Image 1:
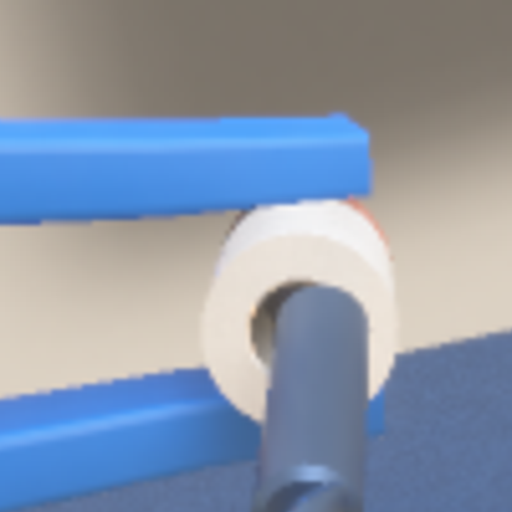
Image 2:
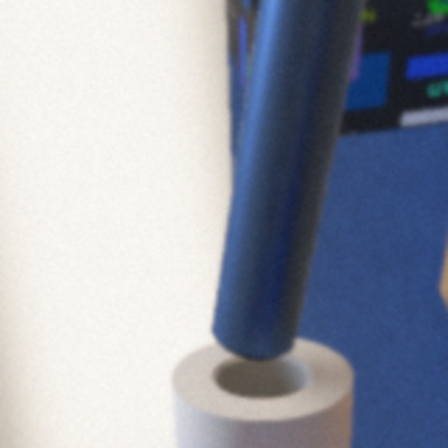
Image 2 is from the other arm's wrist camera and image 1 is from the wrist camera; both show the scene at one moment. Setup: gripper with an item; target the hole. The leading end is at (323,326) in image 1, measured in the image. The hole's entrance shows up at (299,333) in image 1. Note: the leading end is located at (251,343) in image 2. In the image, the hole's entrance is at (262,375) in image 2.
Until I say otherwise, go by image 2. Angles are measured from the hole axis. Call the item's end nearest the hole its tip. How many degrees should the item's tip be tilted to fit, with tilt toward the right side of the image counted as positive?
9.9°
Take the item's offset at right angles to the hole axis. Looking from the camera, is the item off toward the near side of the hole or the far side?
Far side
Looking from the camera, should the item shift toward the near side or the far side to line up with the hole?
Near side
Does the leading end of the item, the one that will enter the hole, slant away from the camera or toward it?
away
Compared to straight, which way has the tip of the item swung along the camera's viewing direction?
Away from the camera
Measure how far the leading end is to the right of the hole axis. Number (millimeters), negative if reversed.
-1.3
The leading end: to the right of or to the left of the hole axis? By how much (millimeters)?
Left, 1.3 mm
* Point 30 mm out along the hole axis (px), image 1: (293,400)
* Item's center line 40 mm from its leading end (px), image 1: (309,487)
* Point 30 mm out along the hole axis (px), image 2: (260,126)
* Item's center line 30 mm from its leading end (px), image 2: (295,98)
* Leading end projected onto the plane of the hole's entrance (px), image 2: (251,364)
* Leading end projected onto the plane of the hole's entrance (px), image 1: (323,320)
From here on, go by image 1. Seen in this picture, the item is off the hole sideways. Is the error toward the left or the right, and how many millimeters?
Toward the right, 2.7 mm
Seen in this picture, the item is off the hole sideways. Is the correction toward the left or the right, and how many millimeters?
Toward the left, 2.7 mm
